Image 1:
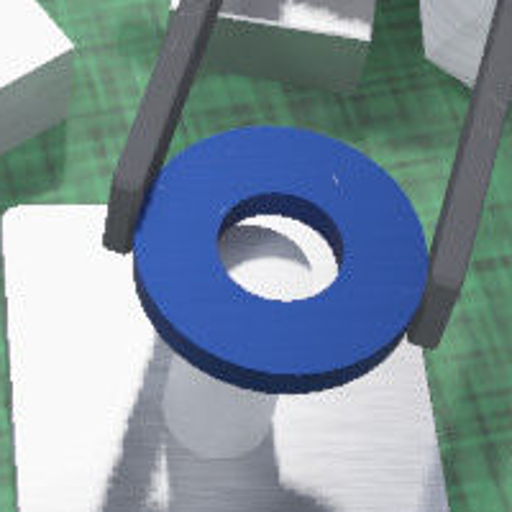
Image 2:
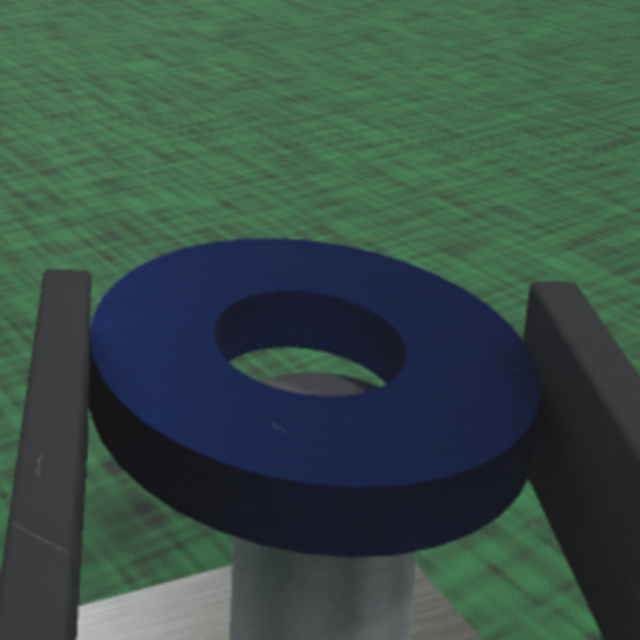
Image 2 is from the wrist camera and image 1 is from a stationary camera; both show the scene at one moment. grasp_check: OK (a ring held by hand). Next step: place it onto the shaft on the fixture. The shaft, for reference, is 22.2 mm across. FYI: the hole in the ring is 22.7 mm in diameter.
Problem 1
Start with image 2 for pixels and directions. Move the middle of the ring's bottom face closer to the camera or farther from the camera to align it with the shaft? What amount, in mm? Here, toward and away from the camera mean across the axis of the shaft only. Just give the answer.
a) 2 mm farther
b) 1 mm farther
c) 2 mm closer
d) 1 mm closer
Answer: a

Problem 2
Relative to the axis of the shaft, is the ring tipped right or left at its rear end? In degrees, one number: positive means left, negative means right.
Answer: -1

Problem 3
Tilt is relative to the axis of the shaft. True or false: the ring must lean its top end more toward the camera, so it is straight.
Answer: False

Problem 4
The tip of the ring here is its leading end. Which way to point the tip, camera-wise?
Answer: Toward the camera.

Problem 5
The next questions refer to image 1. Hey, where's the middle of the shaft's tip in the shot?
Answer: (252, 276)

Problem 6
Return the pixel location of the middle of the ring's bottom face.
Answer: (274, 268)

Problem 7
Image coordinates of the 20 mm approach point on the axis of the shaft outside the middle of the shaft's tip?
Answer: (267, 222)

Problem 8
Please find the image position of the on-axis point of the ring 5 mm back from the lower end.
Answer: (278, 254)

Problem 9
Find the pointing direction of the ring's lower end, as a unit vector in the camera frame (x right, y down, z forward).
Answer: [0.04, 0.56, 0.83]

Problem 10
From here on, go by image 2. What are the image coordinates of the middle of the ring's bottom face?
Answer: (304, 400)

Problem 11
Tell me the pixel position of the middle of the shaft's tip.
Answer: (329, 421)

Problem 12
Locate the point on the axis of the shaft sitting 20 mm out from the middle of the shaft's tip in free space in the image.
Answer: (337, 267)

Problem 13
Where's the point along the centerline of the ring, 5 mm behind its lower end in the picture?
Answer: (307, 362)

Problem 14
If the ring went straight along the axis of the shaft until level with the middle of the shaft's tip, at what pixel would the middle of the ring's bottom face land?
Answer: (303, 426)

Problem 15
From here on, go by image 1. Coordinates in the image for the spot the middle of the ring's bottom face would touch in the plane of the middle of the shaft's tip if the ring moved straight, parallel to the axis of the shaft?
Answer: (271, 277)

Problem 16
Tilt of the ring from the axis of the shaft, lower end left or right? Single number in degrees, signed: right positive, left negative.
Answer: 1

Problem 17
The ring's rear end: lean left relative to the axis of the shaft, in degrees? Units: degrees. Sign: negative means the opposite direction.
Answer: 1
